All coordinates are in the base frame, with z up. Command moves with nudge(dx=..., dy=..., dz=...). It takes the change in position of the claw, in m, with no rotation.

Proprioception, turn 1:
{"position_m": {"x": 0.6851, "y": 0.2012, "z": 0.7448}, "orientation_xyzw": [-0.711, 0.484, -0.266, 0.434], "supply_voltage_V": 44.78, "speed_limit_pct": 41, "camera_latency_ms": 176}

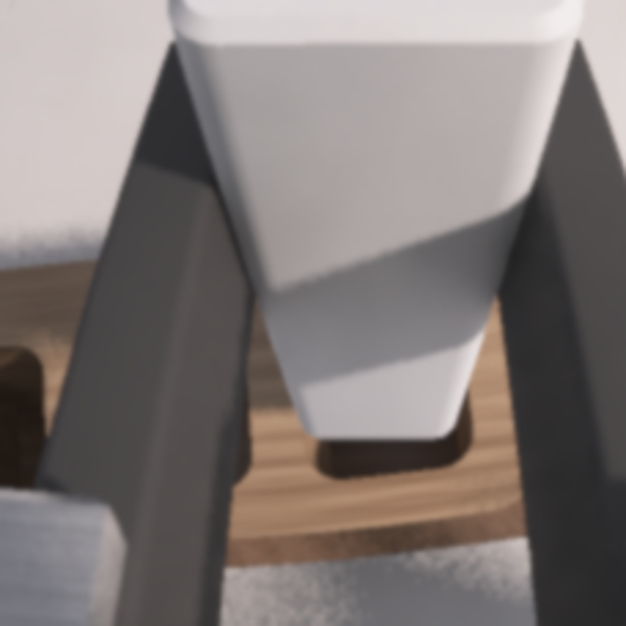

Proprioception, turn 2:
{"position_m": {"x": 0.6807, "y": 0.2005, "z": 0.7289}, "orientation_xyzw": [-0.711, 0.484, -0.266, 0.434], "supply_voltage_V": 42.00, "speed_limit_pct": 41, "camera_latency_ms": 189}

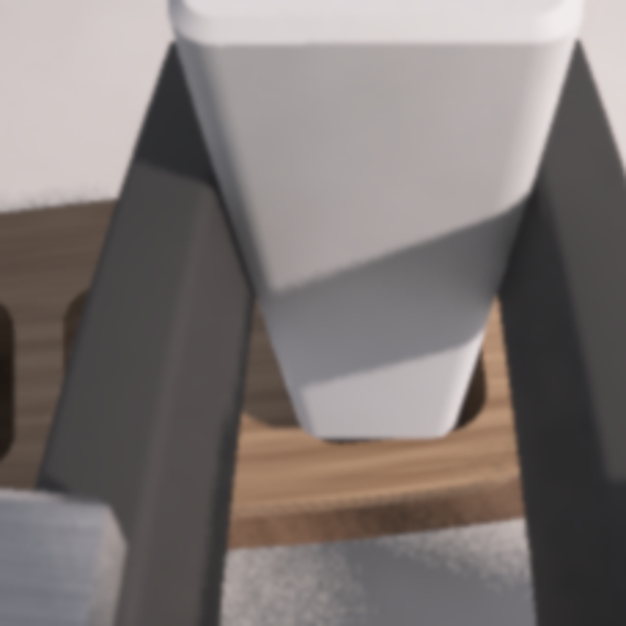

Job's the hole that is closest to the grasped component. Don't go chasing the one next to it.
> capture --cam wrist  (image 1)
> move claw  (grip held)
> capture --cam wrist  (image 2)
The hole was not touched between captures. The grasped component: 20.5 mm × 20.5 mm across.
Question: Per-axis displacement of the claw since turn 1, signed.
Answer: {"x": -0.0044, "y": -0.0007, "z": -0.0159}
